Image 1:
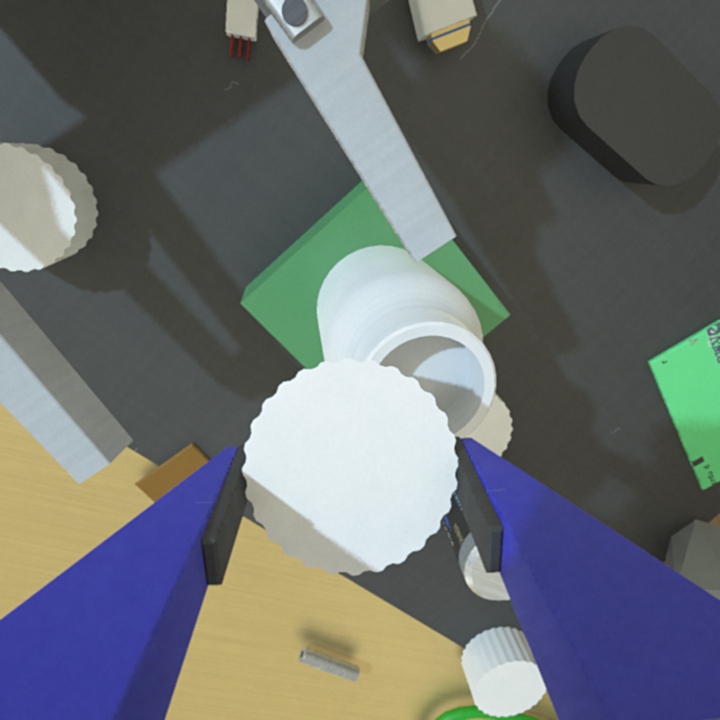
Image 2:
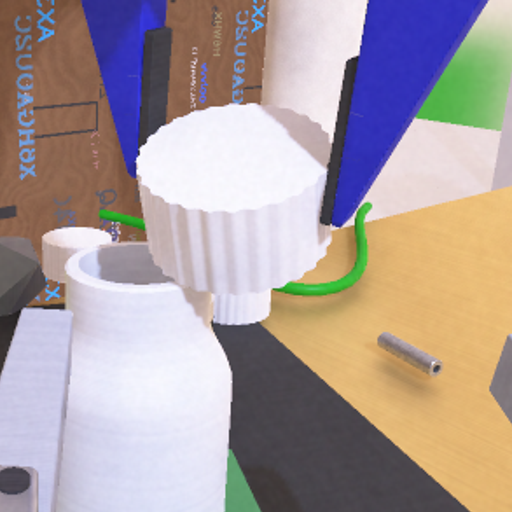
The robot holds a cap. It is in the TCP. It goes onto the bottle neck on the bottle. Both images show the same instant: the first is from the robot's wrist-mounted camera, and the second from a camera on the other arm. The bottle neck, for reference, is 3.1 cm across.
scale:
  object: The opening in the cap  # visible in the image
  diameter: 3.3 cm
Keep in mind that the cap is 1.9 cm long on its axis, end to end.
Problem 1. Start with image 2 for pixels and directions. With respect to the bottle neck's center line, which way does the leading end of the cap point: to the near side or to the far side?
far side
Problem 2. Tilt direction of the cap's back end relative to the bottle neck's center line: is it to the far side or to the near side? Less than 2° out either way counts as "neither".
near side
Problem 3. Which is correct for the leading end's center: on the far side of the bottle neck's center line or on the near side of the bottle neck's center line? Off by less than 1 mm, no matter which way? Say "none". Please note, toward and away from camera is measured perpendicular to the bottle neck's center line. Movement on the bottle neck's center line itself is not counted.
none
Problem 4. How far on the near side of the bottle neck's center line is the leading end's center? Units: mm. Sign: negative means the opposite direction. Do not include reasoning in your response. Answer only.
0.4
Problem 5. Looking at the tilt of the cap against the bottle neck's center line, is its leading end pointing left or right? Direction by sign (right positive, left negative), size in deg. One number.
7
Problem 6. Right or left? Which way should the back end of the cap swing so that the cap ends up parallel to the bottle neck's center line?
right
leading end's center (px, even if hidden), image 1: [348, 450]
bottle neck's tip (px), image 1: [427, 391]
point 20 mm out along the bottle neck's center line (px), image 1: [453, 435]
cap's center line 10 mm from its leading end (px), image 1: [350, 457]
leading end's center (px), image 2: [238, 234]
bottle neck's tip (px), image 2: [138, 263]
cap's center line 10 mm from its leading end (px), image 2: [235, 194]
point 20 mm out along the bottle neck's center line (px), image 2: [140, 169]
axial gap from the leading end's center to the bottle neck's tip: 7.1 mm
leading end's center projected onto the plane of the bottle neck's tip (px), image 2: [235, 267]
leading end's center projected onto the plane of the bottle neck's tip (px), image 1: [345, 433]
